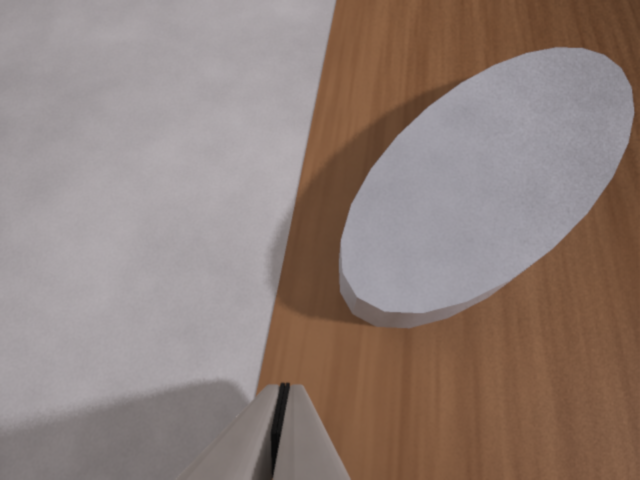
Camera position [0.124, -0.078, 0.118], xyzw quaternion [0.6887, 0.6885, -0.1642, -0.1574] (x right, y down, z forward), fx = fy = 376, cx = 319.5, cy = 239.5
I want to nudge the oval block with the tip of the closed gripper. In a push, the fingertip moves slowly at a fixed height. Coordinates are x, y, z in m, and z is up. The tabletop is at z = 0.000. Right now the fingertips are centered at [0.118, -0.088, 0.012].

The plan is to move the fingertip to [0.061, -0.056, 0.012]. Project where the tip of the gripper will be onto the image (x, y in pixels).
[392, 212]

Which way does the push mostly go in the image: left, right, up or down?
up

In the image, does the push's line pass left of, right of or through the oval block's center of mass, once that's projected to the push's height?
Left of it

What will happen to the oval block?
It slides, and turns clockwise by about 10° (seen from above).

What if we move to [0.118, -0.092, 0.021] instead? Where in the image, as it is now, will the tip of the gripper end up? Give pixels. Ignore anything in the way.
[267, 399]

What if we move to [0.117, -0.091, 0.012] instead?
[274, 395]
